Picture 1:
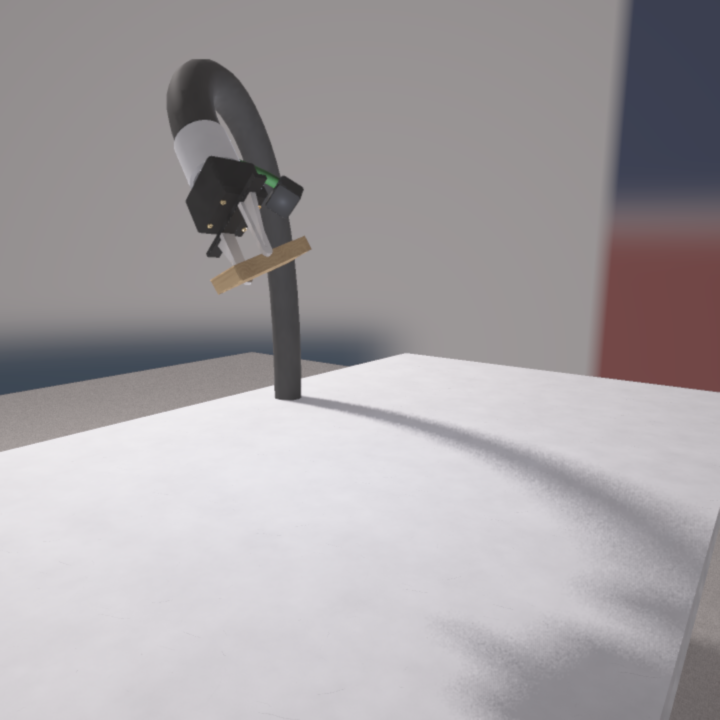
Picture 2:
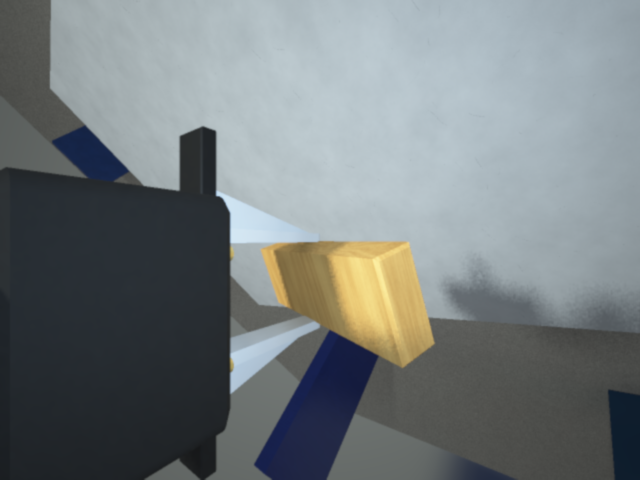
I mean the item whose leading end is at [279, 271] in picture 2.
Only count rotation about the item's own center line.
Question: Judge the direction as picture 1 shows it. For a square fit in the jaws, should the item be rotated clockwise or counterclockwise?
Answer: counterclockwise
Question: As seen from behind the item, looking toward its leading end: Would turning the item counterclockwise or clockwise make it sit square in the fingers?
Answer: clockwise
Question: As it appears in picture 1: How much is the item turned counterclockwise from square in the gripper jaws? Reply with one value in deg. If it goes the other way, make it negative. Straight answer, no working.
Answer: -19
